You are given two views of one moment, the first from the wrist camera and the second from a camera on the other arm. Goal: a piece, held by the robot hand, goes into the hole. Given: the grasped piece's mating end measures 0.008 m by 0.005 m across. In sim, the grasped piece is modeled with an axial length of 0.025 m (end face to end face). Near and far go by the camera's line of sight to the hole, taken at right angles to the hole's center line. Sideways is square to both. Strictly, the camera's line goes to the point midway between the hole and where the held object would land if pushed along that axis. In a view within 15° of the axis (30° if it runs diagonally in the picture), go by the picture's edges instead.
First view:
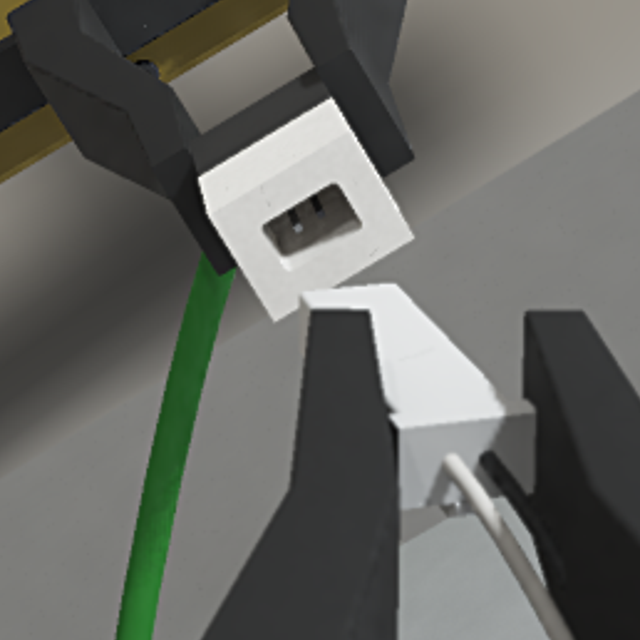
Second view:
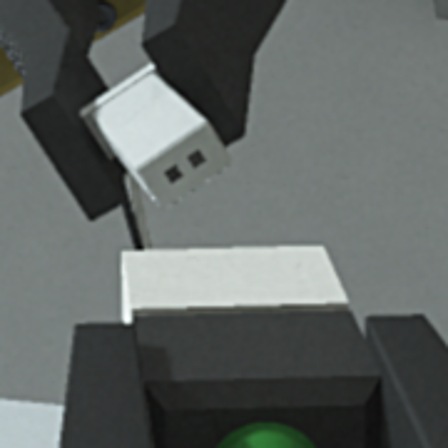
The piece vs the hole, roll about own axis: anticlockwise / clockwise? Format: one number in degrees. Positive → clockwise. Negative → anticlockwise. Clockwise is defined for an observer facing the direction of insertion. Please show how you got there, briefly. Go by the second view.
Across its tip, its midline runs from [148, 190] to [221, 142]
Matched to the hole, that would run from [142, 169] to [227, 163]
So it's rolled about 31° clockwise
Final answer: 31

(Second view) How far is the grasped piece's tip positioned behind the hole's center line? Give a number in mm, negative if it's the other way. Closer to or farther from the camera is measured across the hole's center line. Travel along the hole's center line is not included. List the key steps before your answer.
The second view: tip at [185, 166], hole at [223, 324]
The first view: tip at [347, 317], hole at [311, 226]
Let g be the gap along the axis, d the offset away from the second view's camera, and s the offset to the right in the second view
s ≈ 0.4 mm
In the second view it looks 14.3 mm out along the axis: 0.41 g - 0.91 d = 14.3
In the first view it looks 7.3 mm out along the axis: 0.37 g + 0.93 d - 0.08 s = 7.3
Solving: g = 27.8 mm, d = -3.2 mm
Final answer: -3.2

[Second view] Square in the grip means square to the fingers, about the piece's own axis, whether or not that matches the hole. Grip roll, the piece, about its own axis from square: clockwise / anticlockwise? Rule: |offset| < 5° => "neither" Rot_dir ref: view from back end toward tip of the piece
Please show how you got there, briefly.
Across its tip, its midline runs from [148, 190] to [221, 142]
Square in the fingers, that would run from [149, 191] to [221, 141]
So it's rolled about 0°
Final answer: neither

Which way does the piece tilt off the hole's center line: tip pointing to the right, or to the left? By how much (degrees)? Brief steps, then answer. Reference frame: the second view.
Tip at [185, 166]
20 mm back along its center line: [140, 118]
If it were straight, that would be at [167, 103]
The difference has a component of 30.2 px to the left
At about 9.8 px/mm, that's 30.2 / 9.8 = 3.1 mm
Its back end leans asin(3.1 / 20) = 9° that way, so its tip points to the right
Final answer: right, 9°

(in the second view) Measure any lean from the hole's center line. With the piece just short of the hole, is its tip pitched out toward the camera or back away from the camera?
Out toward the camera

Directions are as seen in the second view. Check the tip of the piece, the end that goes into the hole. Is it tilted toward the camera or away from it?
Toward the camera
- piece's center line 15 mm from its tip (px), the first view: [415, 397]
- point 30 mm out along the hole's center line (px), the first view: [368, 362]
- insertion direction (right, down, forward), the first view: [-0.08, -0.15, 0.99]
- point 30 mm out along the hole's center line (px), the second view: [187, 193]
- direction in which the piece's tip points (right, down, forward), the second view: [0.11, 0.08, -0.99]
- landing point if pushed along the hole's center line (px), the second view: [218, 285]
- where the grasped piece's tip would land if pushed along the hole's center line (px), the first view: [297, 196]
